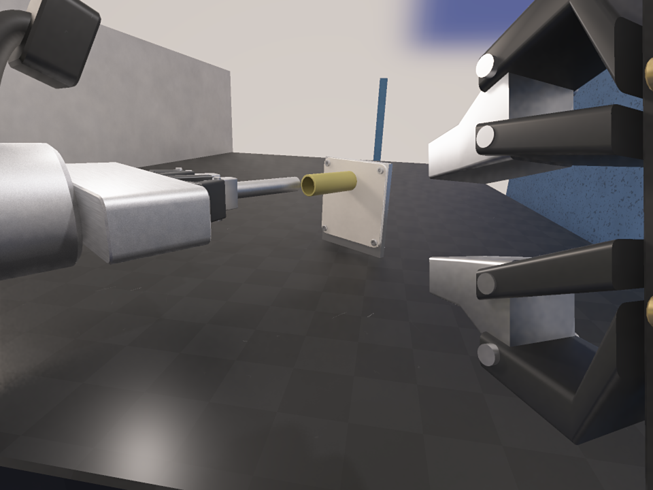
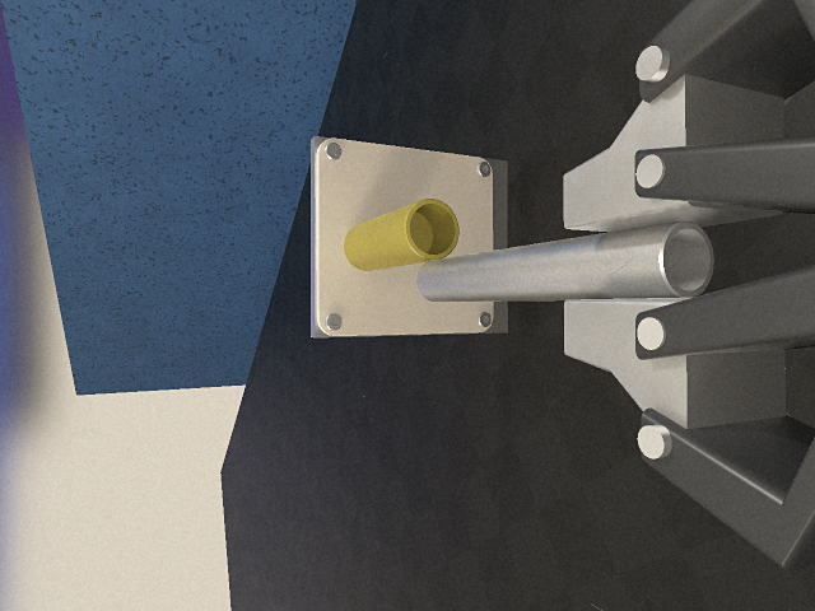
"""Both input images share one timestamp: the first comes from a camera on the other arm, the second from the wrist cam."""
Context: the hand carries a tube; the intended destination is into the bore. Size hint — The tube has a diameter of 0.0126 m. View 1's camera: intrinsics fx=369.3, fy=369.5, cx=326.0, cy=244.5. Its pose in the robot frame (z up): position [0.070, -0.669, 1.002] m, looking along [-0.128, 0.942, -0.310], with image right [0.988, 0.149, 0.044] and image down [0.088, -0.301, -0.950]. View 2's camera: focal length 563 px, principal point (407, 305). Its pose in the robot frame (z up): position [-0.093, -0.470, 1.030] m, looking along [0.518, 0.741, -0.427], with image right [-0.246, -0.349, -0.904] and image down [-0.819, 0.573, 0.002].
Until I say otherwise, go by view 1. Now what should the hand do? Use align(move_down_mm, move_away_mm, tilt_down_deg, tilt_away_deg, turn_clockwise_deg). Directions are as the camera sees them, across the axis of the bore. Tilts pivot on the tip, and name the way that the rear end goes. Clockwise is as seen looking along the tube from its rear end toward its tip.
align(2.5, -15.2, 0, 0, 0)

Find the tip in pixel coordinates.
(295, 184)

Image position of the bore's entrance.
(308, 185)

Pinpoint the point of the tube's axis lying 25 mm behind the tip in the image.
(273, 186)

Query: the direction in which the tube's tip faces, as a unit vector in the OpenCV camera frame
[0.69, -0.19, 0.70]

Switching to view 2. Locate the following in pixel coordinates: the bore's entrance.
(432, 229)

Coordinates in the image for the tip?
(435, 280)

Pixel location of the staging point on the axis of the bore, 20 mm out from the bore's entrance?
(468, 219)

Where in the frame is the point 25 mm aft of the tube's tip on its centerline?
(481, 277)

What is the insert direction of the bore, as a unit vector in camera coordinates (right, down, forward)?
[-0.43, 0.00, 0.90]

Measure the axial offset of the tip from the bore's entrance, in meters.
0.000

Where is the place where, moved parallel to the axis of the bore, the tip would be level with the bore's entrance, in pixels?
(435, 281)

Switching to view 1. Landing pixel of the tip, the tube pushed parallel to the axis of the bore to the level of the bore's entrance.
(295, 184)
